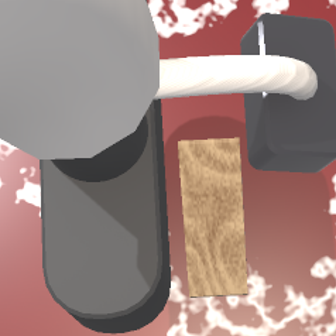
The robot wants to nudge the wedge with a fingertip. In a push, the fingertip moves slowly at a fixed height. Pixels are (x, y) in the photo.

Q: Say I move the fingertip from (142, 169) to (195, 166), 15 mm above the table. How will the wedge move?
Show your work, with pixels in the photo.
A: In the photo, it goes mostly right.
The center of mass is at (213, 204).
The push's line passes above the center of mass.
Pushing right, above the center of mass, turns it clockwise.
Answer: It slides, and turns clockwise by about 10° (seen from above).
